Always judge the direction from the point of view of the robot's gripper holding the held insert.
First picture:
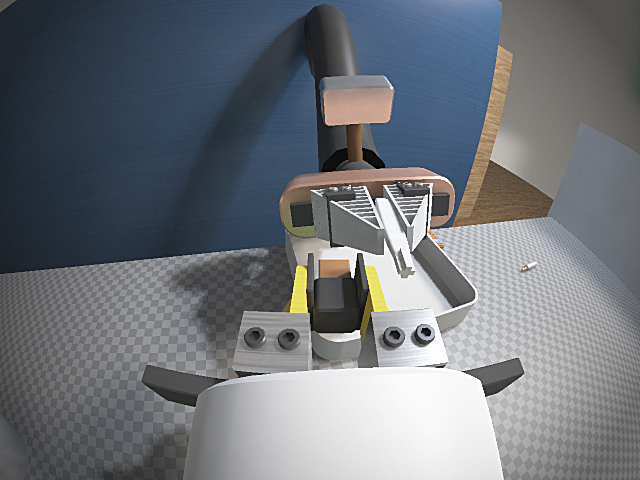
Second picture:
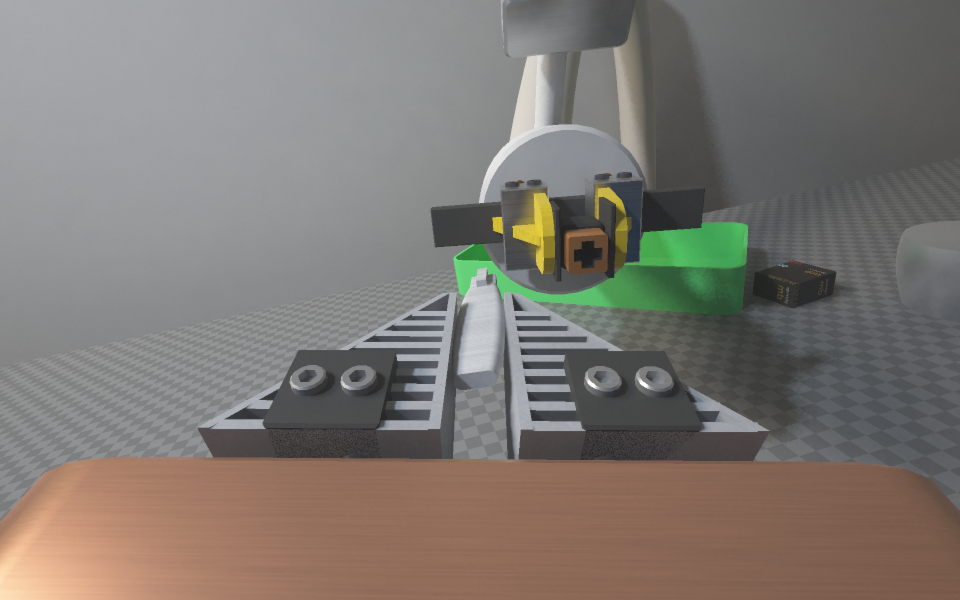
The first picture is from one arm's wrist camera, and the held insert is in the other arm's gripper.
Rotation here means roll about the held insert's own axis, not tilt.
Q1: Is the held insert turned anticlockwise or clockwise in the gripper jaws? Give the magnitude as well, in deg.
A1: Anticlockwise, 10°
